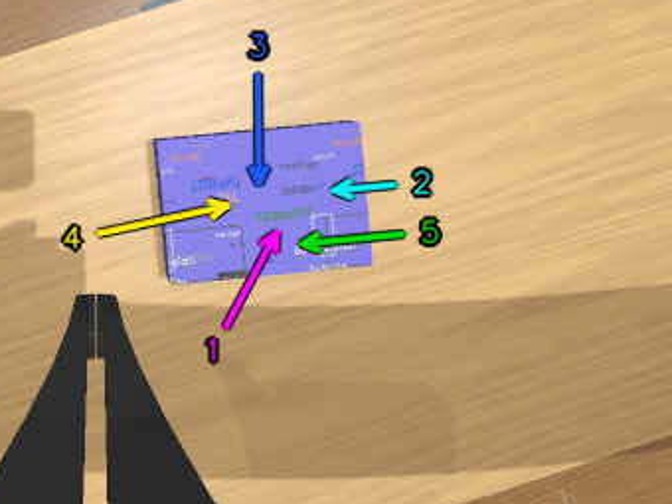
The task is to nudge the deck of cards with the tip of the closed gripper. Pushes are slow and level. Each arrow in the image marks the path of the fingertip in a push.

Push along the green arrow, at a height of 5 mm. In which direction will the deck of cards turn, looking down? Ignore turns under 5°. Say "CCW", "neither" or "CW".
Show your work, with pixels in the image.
The push goes from (402, 234) to (302, 243).
In the image, it goes mostly left.
The center of mass is at (259, 200).
The push's line passes below the center of mass.
Pushing left, below the center of mass, turns it clockwise.
Answer: CW
